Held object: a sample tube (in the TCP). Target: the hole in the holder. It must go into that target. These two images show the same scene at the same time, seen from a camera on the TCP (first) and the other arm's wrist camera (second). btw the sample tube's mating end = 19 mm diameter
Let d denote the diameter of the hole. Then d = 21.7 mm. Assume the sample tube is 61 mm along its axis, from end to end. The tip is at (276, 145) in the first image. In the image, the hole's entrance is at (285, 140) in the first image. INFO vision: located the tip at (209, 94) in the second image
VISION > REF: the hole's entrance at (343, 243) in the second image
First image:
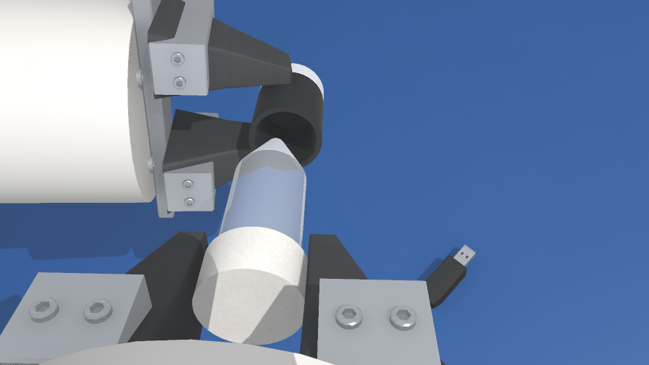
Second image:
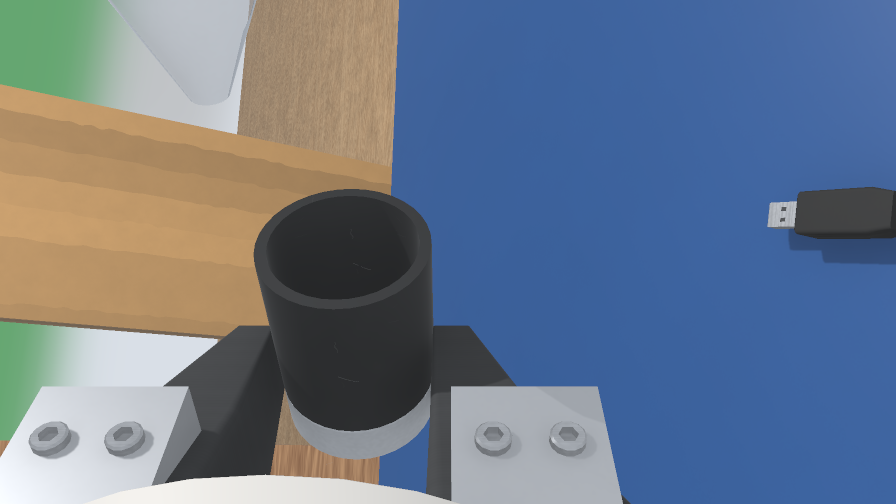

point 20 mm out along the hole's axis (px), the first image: (280, 173)
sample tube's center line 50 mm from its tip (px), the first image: (255, 269)
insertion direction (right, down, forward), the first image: [0.01, -0.58, 0.82]
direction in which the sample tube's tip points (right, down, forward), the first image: [0.02, -0.59, 0.80]
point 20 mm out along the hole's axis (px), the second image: (328, 125)
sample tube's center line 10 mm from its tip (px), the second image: (191, 14)
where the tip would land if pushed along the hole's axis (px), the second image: (248, 250)
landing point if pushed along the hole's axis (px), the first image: (282, 104)
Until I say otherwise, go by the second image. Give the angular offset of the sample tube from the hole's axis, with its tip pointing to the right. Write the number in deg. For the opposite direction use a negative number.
-1
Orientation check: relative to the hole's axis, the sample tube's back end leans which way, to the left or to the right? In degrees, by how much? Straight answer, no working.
right, 1°
